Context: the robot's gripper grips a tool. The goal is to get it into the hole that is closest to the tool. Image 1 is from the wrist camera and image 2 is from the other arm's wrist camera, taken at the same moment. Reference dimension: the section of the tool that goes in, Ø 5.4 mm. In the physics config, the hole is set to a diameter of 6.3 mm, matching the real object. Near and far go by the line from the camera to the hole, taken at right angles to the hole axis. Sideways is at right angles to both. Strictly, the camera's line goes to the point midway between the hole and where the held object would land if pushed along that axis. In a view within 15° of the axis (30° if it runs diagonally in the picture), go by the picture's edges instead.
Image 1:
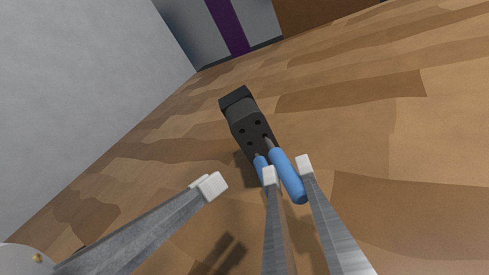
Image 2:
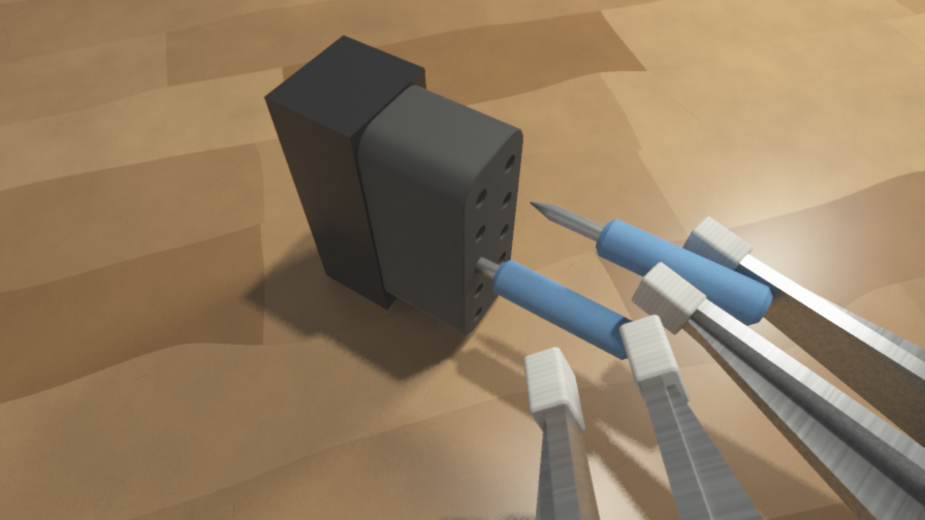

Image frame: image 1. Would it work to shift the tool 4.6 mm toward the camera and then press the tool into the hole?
No. That move goes the wrong way. Shift the tool 4.6 mm away from the camera. Then slide it straight in.
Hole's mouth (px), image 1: (264, 135)
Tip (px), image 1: (265, 137)
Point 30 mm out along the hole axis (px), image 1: (275, 153)
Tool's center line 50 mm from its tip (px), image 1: (286, 172)
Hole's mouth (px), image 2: (506, 200)
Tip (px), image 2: (530, 202)
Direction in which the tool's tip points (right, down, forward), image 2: [-0.85, -0.43, 0.31]
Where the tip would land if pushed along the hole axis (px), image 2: (507, 191)
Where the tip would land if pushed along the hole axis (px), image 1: (262, 132)
